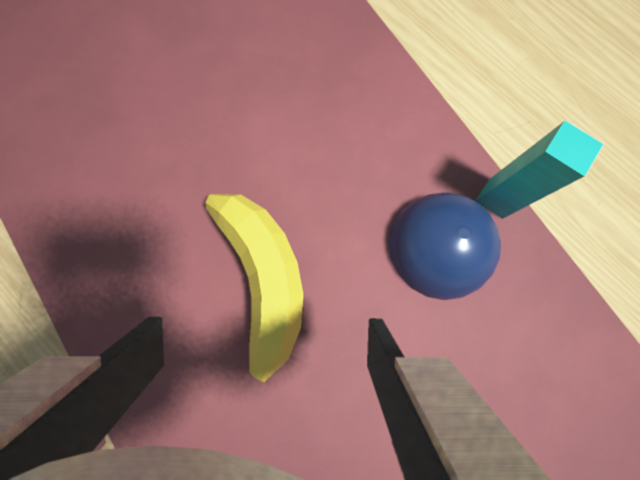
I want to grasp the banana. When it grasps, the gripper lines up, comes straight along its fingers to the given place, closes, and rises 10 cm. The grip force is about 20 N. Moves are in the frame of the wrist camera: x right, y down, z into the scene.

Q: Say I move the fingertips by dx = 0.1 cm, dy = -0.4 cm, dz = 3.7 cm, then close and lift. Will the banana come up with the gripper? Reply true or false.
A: false
